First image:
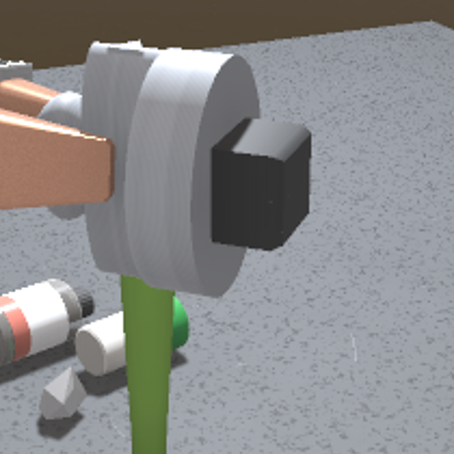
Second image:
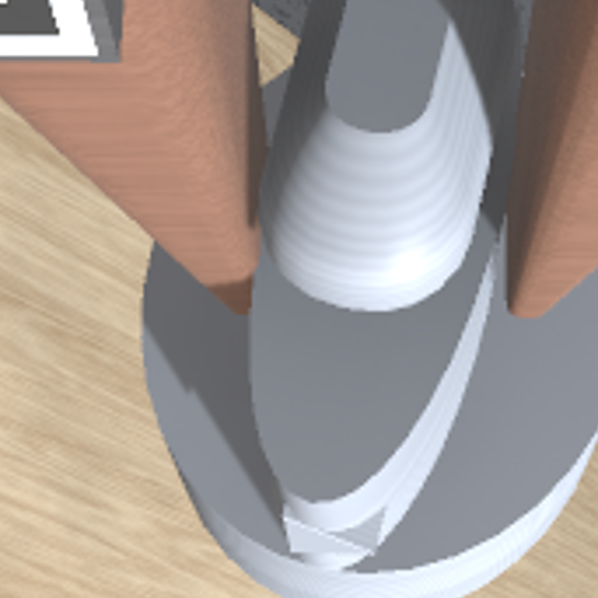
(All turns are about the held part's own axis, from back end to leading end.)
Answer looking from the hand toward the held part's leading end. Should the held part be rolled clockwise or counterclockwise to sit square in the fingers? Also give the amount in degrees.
counterclockwise, 12 degrees
